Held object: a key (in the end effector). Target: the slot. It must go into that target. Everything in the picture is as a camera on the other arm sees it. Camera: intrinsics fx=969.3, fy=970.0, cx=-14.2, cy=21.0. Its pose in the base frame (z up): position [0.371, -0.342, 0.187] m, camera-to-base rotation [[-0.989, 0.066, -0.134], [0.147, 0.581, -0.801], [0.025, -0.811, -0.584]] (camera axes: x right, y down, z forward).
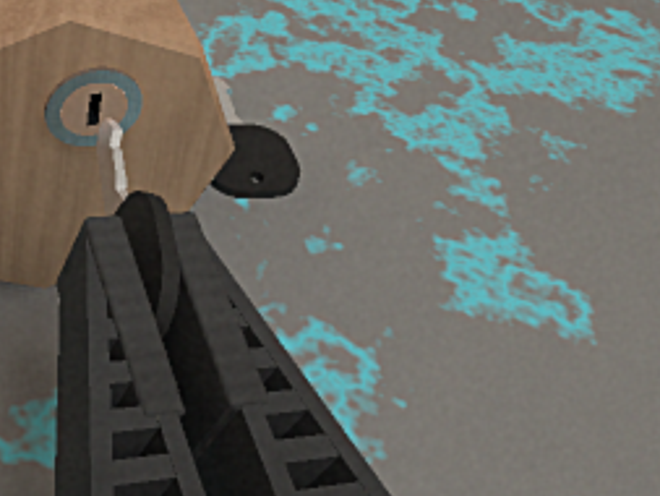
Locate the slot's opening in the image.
x=94, y=109
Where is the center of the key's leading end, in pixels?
x=107, y=122
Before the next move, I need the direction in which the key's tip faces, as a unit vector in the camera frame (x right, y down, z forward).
[-0.02, -0.65, 0.76]
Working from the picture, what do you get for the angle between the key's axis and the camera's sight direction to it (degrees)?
47
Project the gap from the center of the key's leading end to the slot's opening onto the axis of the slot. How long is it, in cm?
0.9 cm
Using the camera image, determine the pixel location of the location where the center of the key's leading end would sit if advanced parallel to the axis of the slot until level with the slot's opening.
x=96, y=93
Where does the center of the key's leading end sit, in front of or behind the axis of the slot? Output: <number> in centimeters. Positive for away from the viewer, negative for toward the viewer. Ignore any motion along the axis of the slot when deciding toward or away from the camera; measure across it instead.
-0.4
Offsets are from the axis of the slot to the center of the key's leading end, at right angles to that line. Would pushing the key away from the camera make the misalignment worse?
No
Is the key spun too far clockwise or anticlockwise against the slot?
clockwise
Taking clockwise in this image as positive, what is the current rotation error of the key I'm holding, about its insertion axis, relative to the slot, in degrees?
+17°
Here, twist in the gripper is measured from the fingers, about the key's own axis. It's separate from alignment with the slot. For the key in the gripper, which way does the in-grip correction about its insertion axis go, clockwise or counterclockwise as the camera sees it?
counterclockwise
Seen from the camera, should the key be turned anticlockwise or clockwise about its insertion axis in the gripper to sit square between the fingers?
Anticlockwise
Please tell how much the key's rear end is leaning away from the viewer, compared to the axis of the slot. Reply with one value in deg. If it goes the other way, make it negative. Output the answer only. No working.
2
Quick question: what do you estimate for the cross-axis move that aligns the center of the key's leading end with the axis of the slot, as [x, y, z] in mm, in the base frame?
[0.0, 0.0, -4.3]
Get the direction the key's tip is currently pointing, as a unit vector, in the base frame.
[-0.13, -0.99, 0.09]
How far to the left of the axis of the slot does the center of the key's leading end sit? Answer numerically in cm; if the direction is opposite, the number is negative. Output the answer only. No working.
-0.2
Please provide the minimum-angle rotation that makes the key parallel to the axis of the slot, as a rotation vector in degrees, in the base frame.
[5, 0, 7]
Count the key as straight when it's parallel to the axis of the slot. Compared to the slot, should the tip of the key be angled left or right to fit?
Left.
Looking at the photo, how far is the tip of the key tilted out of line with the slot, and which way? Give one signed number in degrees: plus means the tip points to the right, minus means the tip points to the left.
9°
